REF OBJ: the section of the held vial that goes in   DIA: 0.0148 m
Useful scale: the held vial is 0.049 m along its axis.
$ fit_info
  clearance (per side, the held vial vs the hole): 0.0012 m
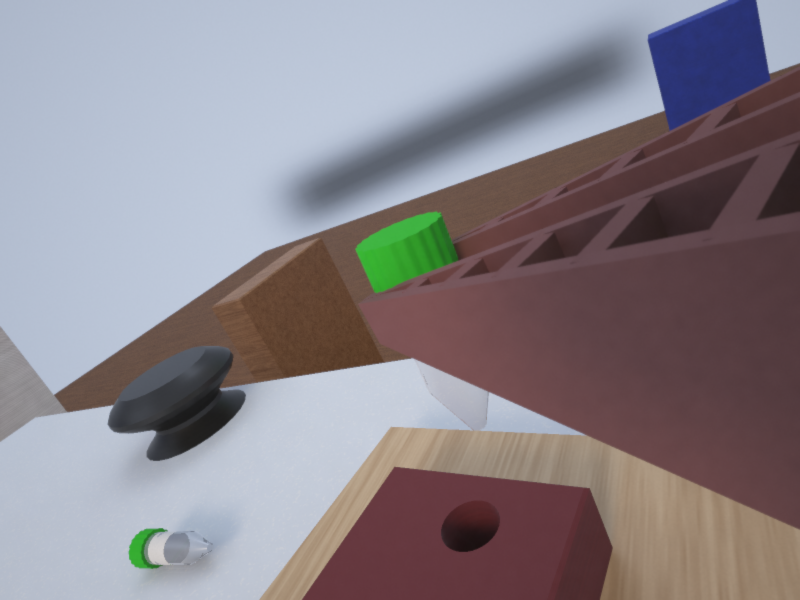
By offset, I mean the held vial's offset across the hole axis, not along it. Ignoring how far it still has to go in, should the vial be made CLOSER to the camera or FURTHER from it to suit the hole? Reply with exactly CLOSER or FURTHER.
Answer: FURTHER

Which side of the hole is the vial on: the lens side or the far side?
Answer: the lens side

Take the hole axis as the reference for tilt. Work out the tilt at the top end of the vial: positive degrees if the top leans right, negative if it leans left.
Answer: +2°

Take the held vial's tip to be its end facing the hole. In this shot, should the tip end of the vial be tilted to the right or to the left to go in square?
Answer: It should be tilted to the right.

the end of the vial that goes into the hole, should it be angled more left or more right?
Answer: right

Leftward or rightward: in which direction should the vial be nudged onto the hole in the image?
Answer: Leftward
